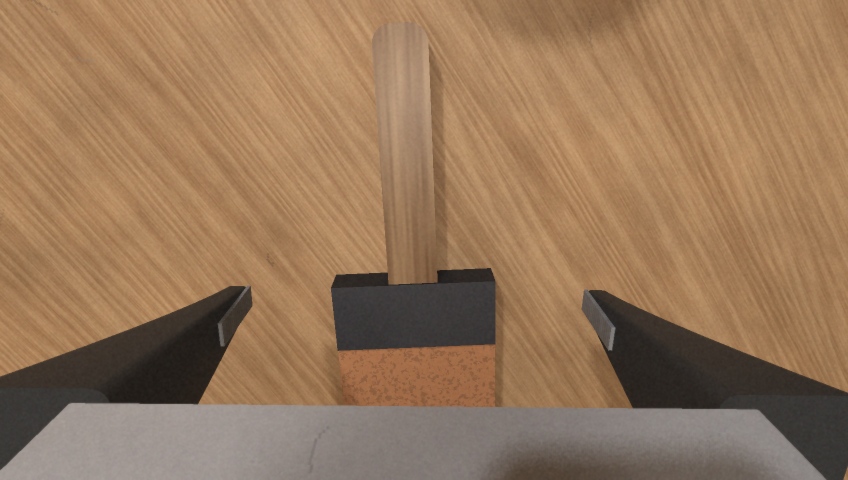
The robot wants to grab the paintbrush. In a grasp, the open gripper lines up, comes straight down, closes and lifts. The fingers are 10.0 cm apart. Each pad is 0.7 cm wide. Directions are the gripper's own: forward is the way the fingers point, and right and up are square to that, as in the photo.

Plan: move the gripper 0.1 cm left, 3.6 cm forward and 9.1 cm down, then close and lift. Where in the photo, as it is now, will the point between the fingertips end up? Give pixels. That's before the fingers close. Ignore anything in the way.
(414, 458)

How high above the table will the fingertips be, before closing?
0.8 cm

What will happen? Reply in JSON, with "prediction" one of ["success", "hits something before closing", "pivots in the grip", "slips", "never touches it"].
{"prediction": "never touches it"}
